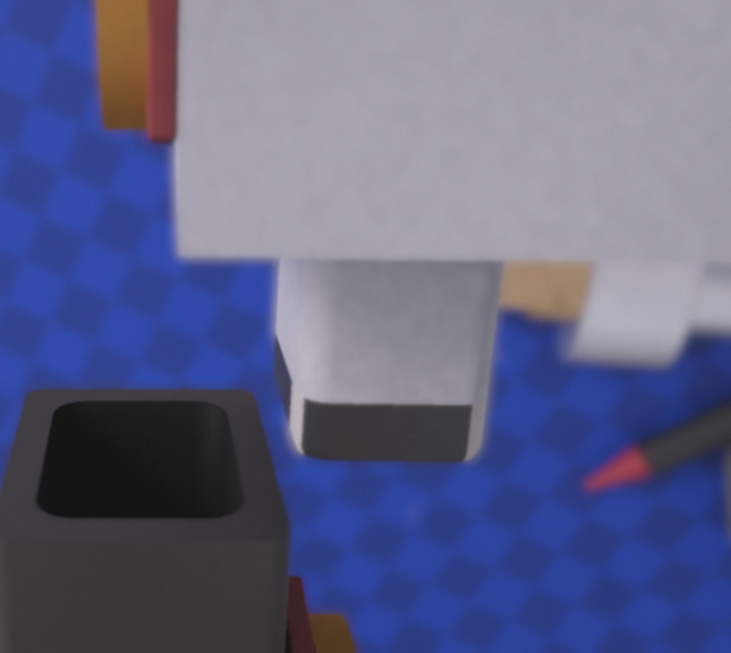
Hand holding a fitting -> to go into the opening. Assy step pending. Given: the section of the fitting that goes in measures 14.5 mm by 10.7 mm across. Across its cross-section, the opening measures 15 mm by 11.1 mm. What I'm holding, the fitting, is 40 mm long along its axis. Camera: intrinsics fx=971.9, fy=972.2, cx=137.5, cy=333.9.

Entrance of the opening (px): (140, 452)
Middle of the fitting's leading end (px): (367, 414)
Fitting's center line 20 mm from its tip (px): (393, 86)
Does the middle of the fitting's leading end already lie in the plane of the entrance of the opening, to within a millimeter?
Yes
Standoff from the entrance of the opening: 0 mm
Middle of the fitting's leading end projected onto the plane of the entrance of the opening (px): (366, 419)
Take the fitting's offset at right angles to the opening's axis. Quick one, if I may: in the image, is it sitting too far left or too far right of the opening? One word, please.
right
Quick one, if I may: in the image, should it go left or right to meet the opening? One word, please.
left
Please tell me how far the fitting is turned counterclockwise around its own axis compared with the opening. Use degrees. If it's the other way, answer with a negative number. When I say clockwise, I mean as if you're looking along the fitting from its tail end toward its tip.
-1.6
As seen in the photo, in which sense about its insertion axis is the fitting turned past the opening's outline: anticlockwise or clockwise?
clockwise
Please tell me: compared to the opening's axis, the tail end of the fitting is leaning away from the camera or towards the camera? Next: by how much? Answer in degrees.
Away, 1.6 degrees
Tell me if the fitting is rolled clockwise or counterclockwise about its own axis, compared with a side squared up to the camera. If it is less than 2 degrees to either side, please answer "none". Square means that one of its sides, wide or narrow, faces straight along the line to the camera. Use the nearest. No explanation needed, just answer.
Counterclockwise
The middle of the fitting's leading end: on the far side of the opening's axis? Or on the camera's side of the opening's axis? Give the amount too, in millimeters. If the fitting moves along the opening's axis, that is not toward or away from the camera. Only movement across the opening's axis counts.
Far side, 6 mm
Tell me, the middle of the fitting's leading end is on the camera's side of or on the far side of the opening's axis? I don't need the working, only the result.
Far side
